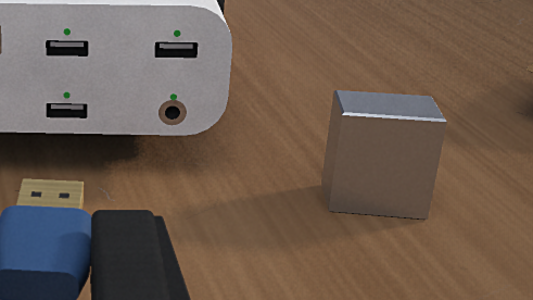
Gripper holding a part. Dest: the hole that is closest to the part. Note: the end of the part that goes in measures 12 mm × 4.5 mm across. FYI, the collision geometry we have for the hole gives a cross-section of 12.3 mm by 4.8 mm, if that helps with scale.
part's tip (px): (53, 189)
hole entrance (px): (67, 48)
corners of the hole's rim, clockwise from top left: (45, 40), (88, 40), (88, 56), (45, 55)
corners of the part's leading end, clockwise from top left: (22, 177), (83, 180), (83, 200), (22, 197)
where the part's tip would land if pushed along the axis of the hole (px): (66, 36)
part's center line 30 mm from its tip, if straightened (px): (44, 285)
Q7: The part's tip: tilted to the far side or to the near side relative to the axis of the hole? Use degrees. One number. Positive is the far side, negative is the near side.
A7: 0
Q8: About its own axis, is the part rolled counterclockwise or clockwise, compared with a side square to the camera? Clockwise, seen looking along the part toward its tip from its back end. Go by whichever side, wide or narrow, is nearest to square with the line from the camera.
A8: counterclockwise
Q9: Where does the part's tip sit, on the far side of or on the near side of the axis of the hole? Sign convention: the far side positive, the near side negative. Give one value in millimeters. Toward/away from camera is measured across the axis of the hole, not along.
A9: -3.7
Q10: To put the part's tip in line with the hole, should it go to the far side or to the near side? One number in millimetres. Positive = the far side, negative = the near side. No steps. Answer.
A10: 3.7
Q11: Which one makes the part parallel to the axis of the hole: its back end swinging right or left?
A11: right
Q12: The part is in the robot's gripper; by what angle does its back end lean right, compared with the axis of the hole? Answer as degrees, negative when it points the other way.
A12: -3
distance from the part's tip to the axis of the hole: 3.7 mm
